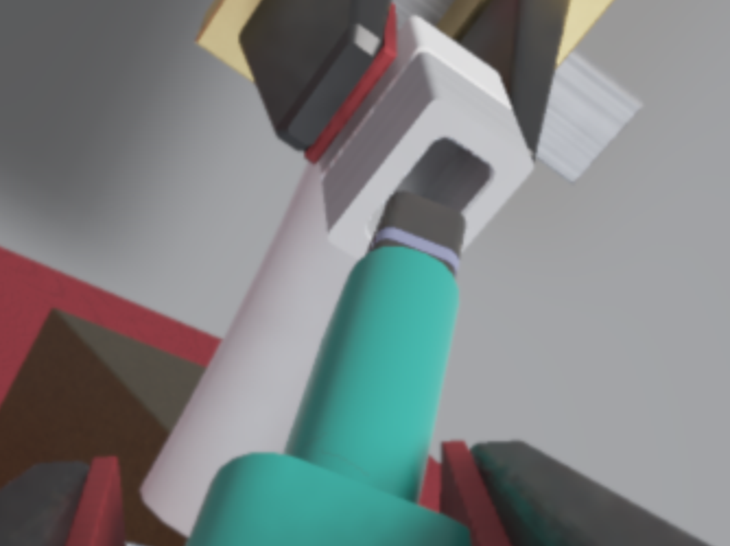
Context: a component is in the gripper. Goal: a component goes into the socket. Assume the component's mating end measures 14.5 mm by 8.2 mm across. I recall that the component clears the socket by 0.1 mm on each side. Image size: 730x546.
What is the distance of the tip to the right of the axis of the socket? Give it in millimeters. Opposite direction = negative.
-3.7
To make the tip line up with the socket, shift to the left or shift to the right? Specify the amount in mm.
Right, 3.7 mm
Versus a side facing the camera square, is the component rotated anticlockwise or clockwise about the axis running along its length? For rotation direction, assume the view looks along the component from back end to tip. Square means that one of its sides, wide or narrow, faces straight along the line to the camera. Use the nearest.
Clockwise
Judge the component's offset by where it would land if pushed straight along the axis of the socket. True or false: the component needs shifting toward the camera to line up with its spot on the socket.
False
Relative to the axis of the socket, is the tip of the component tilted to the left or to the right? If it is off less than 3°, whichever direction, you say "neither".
Right
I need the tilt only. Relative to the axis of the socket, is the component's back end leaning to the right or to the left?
Left
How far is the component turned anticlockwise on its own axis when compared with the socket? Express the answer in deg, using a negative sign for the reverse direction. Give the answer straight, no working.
17
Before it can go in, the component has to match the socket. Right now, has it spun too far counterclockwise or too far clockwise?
counterclockwise
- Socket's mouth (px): [428, 202]
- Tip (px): [406, 258]
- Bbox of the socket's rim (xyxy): [362, 133, 497, 266]
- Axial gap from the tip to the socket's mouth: 22.9 mm
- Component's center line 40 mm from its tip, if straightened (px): [458, 513]
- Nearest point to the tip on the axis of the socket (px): [454, 305]
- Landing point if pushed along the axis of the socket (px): [385, 158]
